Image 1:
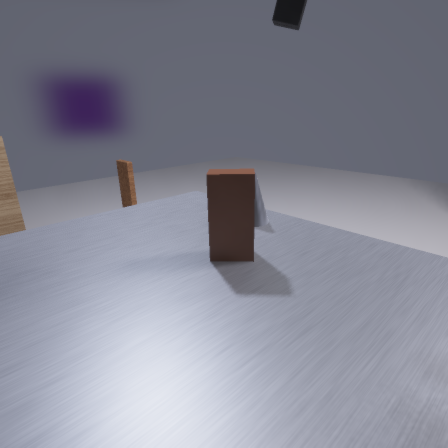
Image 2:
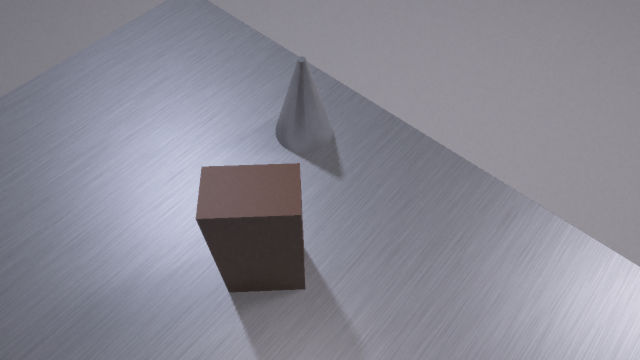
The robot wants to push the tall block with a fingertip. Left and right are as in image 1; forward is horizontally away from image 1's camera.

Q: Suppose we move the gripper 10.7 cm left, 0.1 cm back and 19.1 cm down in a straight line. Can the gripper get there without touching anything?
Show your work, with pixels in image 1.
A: Path of the gripper's tip: [285, 25] to [178, 231]
Height above the table: 22.1 cm to 3.0 cm
After 14.3 cm, a finger hits the tall block at [220, 172].
Answer: No.
